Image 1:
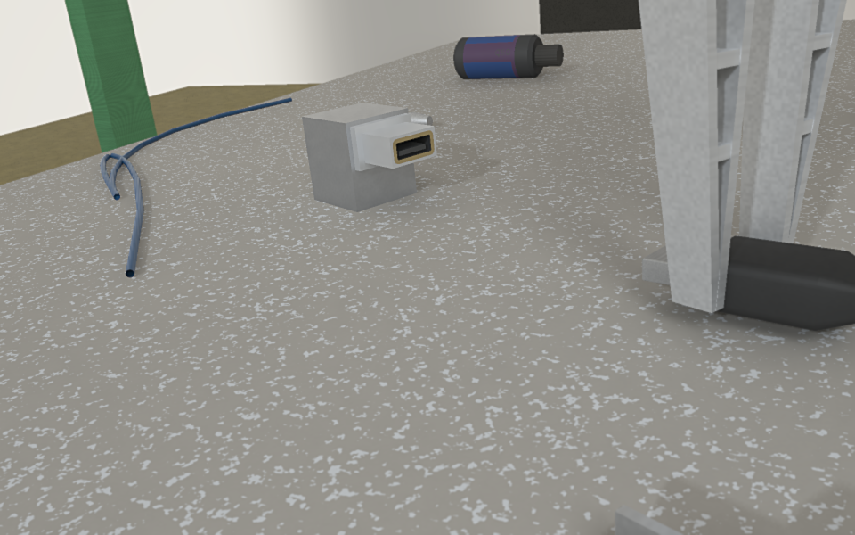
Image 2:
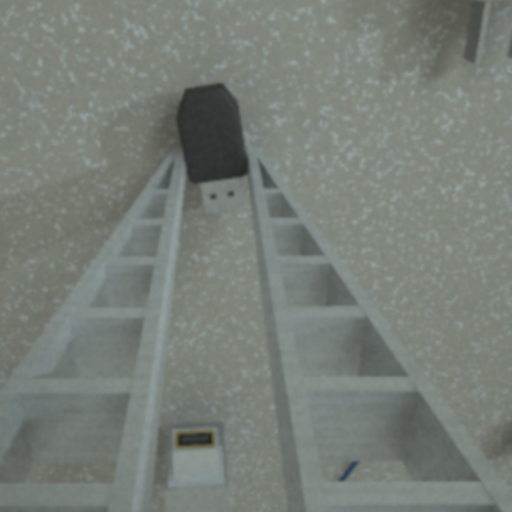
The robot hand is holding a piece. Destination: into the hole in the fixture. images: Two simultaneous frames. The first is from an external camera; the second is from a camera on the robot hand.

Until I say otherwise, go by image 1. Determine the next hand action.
Swing the piece's back end 4 degrees down in the image and 8 degrees towards the camera, pivoting on its tip. Twist it 3 degrees counterclockwise, as seen from its back end. Move the piece 13.9 mm up in the image and 6.4 mm away from the camera. Then guide it straight in.

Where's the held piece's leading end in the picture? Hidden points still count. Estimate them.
[656, 260]

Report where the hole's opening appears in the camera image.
[413, 147]

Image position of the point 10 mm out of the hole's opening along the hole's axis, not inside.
[437, 151]

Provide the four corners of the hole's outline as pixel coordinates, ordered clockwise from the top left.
[395, 143], [429, 134], [431, 150], [397, 160]

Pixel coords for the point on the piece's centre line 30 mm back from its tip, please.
[817, 287]

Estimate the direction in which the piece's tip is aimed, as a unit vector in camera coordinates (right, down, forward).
[-0.75, -0.16, 0.64]

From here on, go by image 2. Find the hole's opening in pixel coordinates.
[195, 439]

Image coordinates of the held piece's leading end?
[224, 207]

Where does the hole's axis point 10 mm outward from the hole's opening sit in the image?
[194, 419]

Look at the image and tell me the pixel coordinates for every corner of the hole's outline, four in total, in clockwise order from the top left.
[177, 434], [212, 432], [212, 444], [177, 446]

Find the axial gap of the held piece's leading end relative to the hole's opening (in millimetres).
87.5 mm

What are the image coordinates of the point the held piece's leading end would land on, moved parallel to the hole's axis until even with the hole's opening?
[224, 411]

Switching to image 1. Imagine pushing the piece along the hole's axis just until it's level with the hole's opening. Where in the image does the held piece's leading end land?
[386, 193]

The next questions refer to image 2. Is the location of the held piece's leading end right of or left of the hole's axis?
Right
